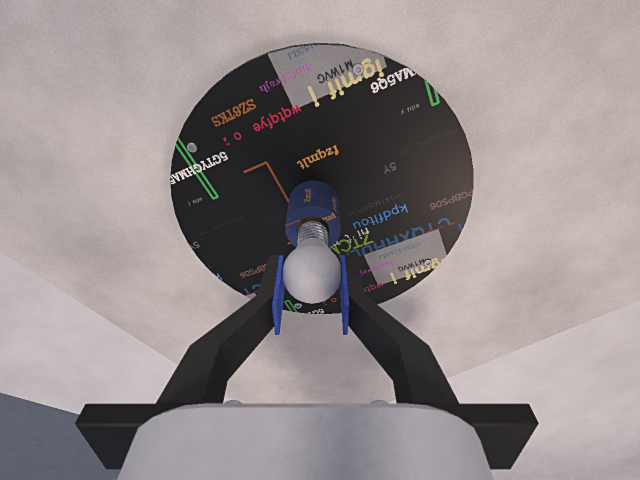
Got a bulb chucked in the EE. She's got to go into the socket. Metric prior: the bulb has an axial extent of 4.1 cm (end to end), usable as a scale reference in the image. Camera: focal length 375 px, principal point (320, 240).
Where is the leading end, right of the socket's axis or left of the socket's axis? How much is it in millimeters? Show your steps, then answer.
Leading end at (312, 232), socket at (312, 230)
Gap along the axis ≈ 2.1 mm
Pushed straight in, it lands at (312, 230)
Its miss has a component of 0.1 px left
Scale that way ≈ 2.11 px/mm
Offset = 0.1 / 2.11 = 0.0 mm
=> 0.0 mm
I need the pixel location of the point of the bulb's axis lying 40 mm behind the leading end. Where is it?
(311, 291)
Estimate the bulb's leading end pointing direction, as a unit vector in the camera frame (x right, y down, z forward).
[-0.01, -0.58, 0.82]
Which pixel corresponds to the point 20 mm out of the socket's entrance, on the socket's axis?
(312, 256)
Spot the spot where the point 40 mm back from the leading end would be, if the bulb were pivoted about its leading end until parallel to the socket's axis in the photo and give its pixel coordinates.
(311, 291)
